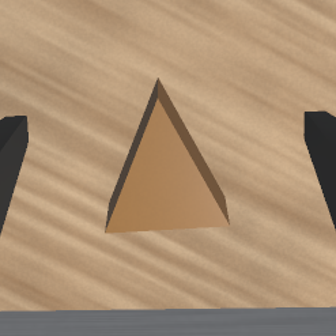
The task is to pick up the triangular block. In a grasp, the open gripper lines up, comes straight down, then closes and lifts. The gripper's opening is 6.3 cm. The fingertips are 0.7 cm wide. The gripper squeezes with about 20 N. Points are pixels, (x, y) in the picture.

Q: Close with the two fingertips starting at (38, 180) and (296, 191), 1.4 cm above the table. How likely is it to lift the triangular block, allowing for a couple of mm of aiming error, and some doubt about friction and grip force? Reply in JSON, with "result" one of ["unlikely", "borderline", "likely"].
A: {"result": "borderline"}
